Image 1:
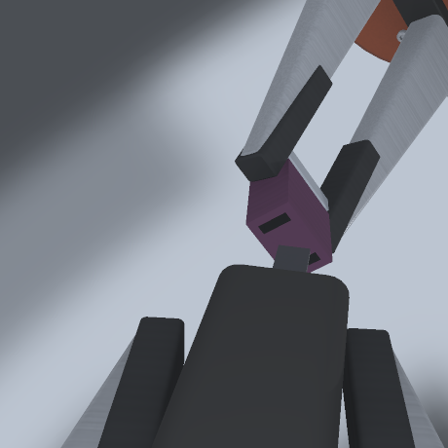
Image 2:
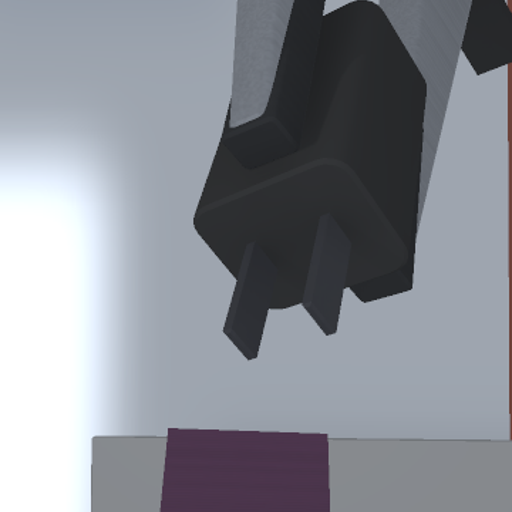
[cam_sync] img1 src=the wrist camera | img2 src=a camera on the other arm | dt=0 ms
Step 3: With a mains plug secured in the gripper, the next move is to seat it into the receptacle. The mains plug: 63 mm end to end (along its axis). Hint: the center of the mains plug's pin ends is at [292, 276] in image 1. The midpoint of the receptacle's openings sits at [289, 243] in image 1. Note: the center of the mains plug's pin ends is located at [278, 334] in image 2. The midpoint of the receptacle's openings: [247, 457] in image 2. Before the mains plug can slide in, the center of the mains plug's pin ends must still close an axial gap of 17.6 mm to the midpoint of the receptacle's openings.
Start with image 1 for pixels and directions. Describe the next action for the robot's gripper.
Swing the mains plug's back end 7° right and 7° away from the camera, pivoting on its tip. Roll it 35° counterclockwise, as seen from its back end. Move the mains plug 0.6 mm left and 4.6 mm away from the camera. Then push it straight in.
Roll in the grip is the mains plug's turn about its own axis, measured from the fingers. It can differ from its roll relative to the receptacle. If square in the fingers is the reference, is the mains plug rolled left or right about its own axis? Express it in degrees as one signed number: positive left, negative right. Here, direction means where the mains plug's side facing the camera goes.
0
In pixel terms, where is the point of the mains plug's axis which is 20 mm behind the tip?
[279, 337]
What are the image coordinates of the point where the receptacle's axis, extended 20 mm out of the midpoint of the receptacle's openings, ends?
[289, 302]
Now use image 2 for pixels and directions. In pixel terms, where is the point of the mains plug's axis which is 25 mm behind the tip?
[305, 213]
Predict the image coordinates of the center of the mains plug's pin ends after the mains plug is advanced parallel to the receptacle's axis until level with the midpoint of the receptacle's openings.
[277, 444]
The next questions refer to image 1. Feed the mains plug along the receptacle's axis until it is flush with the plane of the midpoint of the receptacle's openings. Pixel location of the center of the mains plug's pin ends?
[292, 226]
